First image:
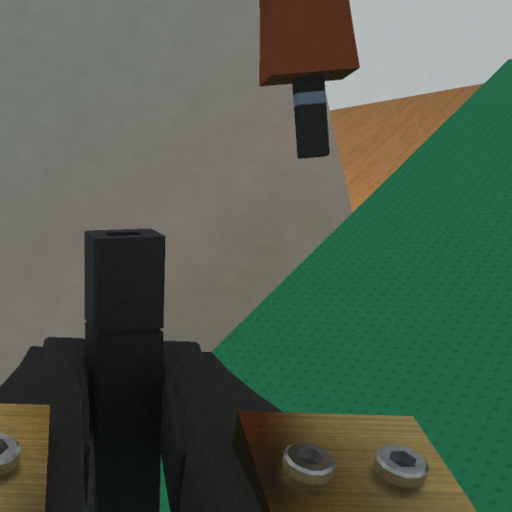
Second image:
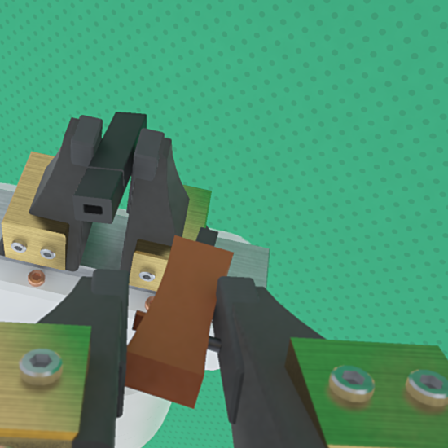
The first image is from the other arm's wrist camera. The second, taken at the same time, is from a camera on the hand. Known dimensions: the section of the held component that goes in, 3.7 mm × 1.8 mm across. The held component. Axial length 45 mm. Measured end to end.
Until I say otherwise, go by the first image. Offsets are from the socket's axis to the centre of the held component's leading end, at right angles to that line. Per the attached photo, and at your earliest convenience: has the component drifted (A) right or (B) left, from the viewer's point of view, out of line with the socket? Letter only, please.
A
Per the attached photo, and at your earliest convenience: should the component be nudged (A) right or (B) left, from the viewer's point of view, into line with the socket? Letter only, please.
B
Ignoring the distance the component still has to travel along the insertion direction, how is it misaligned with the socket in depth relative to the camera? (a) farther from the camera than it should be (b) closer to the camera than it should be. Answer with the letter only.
a
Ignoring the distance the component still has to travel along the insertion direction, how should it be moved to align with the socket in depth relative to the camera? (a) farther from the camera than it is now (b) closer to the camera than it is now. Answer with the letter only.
b
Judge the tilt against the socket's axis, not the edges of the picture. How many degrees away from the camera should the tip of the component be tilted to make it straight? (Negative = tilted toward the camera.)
10°
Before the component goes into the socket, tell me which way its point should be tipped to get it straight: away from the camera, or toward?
Away
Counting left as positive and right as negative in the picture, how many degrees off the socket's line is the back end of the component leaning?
6°
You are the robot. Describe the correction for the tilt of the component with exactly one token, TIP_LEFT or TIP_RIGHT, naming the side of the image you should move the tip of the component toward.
TIP_LEFT
